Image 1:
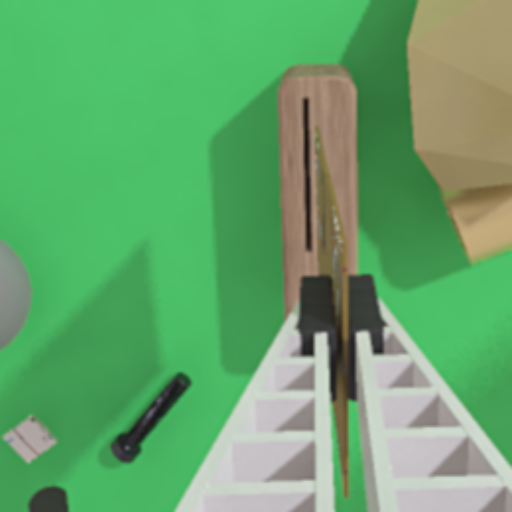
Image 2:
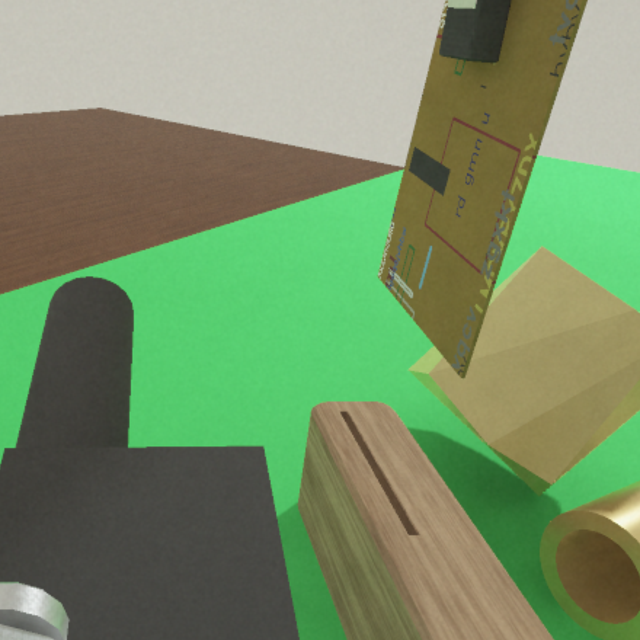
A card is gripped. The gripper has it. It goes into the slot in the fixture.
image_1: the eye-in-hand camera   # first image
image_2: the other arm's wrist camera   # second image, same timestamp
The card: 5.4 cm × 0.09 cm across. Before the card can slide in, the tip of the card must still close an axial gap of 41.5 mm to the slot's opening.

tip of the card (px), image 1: (318, 214)
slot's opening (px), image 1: (307, 177)
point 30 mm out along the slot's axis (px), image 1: (306, 202)
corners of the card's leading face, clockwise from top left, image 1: (315, 129), (318, 129), (321, 292), (318, 293)
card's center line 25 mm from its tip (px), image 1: (323, 247)
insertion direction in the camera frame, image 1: [-0.03, -0.24, 0.97]
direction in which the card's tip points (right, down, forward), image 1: [-0.08, -0.29, 0.96]
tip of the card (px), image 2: (415, 321)
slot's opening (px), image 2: (374, 464)
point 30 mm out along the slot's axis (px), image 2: (393, 363)
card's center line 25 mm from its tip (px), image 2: (442, 223)
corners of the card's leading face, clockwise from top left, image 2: (378, 279), (381, 279), (461, 375), (457, 375)
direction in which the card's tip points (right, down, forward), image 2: [-0.14, 0.89, 0.44]
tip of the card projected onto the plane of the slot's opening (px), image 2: (386, 464)
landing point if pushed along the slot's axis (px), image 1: (317, 176)

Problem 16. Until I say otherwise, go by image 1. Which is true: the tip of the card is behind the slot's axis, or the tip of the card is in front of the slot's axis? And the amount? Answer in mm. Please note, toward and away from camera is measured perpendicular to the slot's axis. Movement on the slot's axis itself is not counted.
0.0 mm

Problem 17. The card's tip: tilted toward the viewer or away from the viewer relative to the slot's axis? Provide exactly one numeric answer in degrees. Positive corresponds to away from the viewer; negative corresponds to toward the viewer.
-2.8

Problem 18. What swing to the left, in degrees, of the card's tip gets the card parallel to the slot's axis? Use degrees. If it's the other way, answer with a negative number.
-3.0

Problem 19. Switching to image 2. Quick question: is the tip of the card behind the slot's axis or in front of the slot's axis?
behind
